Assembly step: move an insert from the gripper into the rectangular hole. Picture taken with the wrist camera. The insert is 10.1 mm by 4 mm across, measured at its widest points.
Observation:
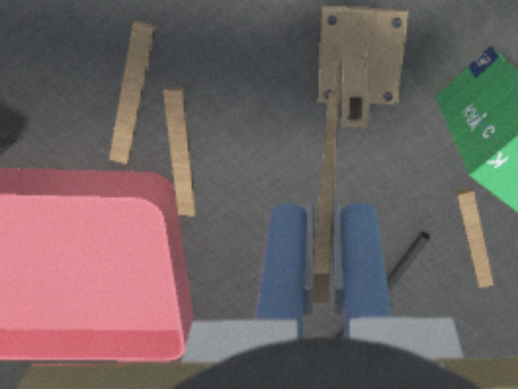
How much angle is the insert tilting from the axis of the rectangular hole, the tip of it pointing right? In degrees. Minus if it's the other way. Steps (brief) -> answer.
Tip at (333, 103)
50 mm back along its center line: (327, 183)
If it were straight, that would be at (336, 184)
The difference has a component of 8.5 px left
At about 3.26 px/mm, that's 8.5 / 3.26 = 2.6 mm
Its rear end leans asin(2.6 / 50) = 3° that way, so its tip points right
Final answer: 3
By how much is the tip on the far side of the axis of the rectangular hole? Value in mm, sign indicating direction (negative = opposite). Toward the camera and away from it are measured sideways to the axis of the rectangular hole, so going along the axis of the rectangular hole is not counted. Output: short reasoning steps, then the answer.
Tip at (333, 103), rectangular hole at (355, 109)
Gap along the axis ≈ 5.9 mm
Pushed straight in, it lands at (333, 96)
Its miss has a component of 14.6 px closer to the camera
Scale that way ≈ 2.09 px/mm
Offset = 14.6 / 2.09 = 7.0 mm
Final answer: -7.0
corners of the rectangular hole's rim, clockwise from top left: (349, 97), (363, 97), (360, 121), (348, 120)
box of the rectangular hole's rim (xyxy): [348, 97, 363, 121]
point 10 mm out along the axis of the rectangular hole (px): (356, 122)
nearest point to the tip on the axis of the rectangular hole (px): (356, 116)
